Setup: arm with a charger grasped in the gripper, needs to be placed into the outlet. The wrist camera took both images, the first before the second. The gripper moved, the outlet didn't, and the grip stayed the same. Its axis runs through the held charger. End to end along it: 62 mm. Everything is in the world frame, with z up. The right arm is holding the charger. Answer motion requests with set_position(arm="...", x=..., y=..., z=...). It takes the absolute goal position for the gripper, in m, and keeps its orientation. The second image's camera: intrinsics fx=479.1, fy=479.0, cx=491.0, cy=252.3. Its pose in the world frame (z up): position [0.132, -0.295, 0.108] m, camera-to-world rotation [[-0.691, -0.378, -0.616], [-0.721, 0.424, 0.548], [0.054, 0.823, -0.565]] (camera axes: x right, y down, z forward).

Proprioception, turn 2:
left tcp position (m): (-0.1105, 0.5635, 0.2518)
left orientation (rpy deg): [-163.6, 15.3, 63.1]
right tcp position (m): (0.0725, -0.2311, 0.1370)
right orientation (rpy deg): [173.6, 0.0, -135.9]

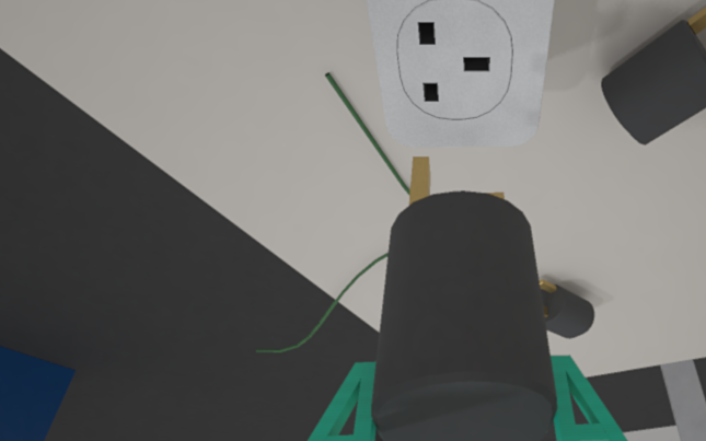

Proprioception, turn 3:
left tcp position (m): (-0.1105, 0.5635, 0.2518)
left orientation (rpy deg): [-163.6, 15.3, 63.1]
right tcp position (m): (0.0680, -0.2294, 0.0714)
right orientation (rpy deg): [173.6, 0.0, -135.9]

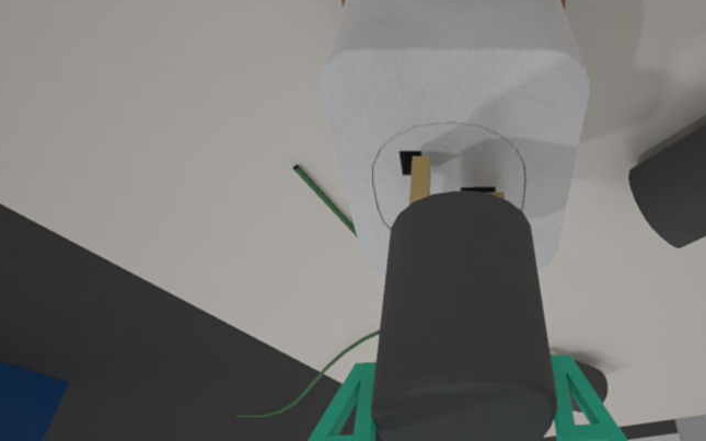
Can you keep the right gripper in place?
set_position(arm="right", x=0.0680, y=-0.2294, z=0.0714)
